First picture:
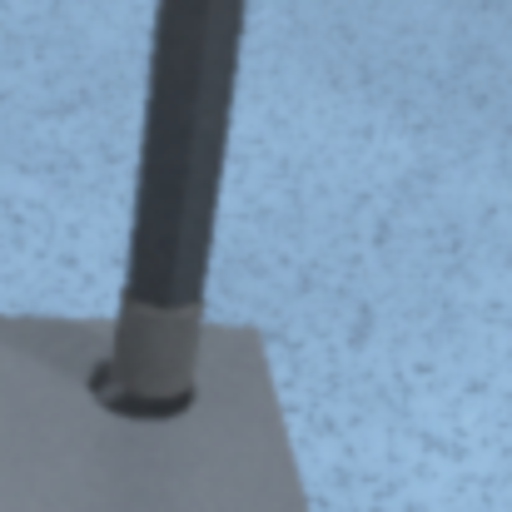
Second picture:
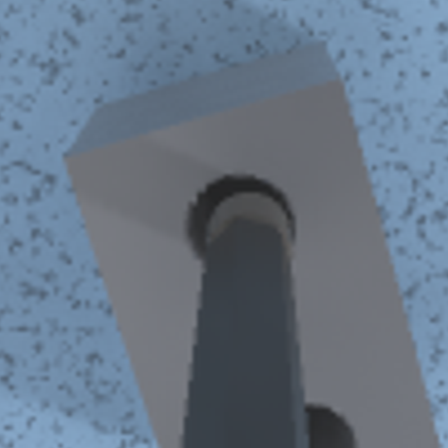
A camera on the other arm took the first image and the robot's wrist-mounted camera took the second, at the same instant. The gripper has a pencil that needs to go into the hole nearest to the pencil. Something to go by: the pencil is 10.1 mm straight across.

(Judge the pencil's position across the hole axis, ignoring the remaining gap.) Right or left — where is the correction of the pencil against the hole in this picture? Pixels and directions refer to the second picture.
Left

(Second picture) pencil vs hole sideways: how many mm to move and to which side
1.1 mm, left

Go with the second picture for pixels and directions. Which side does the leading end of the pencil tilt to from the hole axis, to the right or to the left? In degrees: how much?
0°

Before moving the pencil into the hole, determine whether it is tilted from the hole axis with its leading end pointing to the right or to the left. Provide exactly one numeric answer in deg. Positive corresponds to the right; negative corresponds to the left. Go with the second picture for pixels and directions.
0

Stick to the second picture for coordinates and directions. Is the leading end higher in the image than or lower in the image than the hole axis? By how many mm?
0.0 mm
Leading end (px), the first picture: (151, 379)
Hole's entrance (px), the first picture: (140, 386)
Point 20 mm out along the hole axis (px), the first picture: (161, 246)
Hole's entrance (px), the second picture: (240, 227)
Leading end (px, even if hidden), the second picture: (249, 230)
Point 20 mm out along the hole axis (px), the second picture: (239, 270)
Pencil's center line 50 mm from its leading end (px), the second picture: (247, 362)
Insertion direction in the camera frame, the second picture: [0.00, -0.32, 0.95]
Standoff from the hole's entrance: 1.3 mm
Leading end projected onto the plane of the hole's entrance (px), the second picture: (249, 228)
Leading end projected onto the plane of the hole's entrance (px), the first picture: (149, 388)
